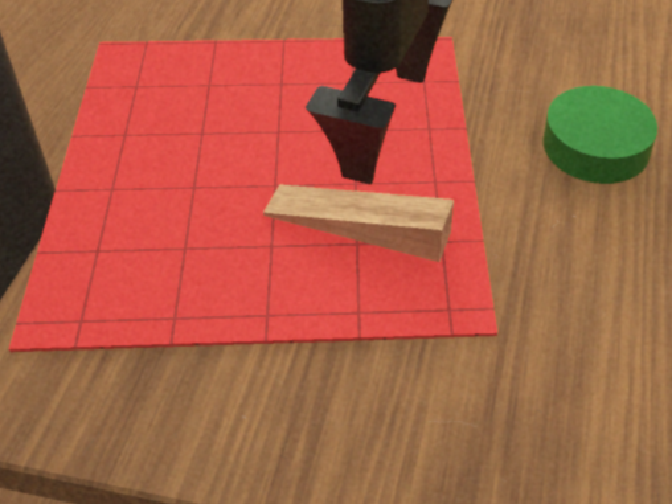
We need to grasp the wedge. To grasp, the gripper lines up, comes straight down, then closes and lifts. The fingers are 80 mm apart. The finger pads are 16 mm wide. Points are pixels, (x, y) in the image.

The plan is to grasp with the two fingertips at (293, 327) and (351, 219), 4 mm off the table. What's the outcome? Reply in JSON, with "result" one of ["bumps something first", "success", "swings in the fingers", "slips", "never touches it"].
{"result": "bumps something first"}
